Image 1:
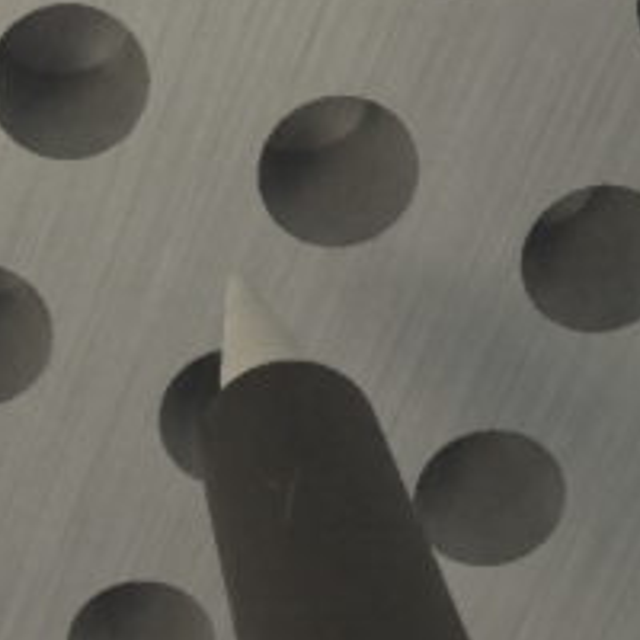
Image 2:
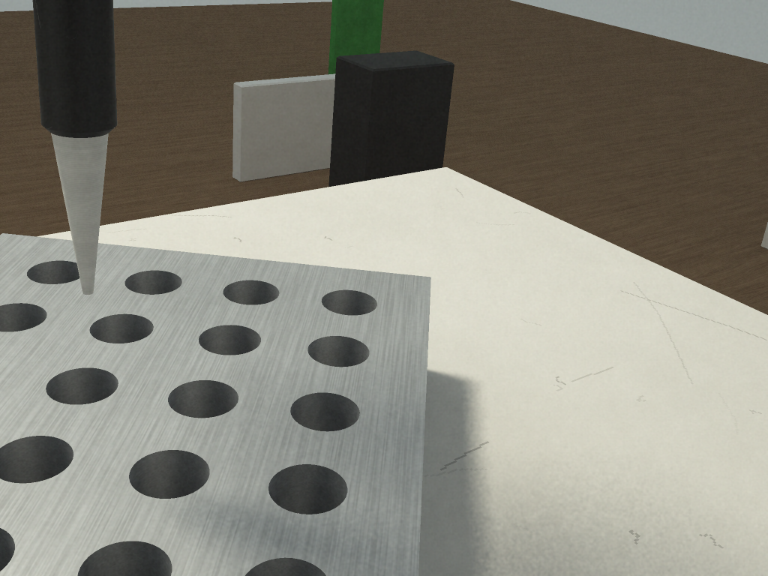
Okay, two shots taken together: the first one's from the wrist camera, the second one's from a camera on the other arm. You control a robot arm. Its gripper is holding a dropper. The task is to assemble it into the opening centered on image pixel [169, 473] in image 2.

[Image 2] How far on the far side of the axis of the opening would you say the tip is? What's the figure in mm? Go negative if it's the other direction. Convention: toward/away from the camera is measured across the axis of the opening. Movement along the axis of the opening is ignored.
+3.4
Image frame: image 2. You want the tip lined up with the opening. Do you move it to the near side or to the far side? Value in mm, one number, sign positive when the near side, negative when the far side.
+3.4
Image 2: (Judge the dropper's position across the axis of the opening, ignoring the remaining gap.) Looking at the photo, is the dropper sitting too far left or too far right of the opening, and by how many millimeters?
Too far left, 11.6 mm
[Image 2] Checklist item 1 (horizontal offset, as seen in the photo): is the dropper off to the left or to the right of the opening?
Left
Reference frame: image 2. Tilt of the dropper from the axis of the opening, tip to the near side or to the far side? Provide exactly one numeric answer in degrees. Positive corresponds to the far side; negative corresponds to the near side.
-2
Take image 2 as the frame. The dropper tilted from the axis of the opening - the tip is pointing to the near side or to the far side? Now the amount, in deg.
2 deg to the near side
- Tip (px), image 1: [238, 283]
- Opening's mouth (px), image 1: [338, 172]
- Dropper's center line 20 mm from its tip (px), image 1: [274, 397]
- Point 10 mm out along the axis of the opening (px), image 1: [355, 213]
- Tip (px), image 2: [88, 292]
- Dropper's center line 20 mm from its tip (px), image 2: [81, 169]
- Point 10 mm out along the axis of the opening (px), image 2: [168, 425]
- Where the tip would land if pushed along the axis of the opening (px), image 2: [99, 467]
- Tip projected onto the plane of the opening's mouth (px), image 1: [200, 133]
